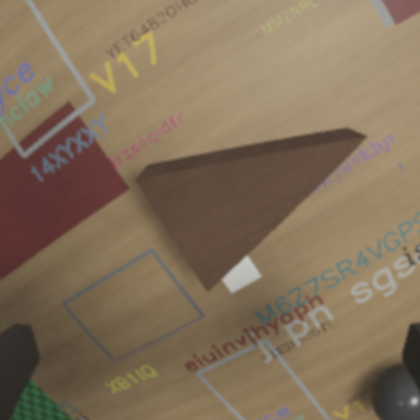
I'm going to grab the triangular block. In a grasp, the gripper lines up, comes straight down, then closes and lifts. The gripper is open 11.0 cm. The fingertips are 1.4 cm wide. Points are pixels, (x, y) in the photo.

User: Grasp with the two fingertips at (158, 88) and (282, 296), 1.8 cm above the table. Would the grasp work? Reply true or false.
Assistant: true
